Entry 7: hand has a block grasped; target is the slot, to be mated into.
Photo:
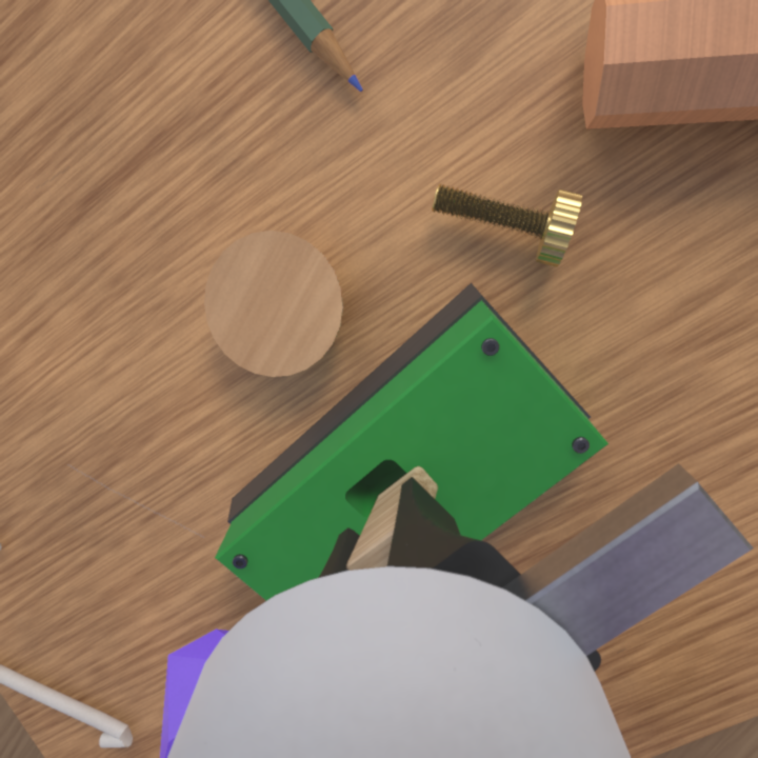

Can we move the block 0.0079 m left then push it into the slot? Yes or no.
No. Tilt the block's tail end 9.8 deg right and 5.0 deg away from the camera, pivoting on its tip. Then make that move, and push it straight in.
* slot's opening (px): [378, 489]
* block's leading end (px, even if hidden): [407, 492]
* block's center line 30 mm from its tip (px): [387, 550]
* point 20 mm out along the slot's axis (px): [376, 531]
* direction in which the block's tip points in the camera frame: [0.20, -0.23, 0.95]
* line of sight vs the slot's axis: 29.4 deg
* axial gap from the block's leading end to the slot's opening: 0.0026 m
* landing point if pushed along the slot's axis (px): [407, 487]
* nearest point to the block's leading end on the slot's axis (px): [378, 493]
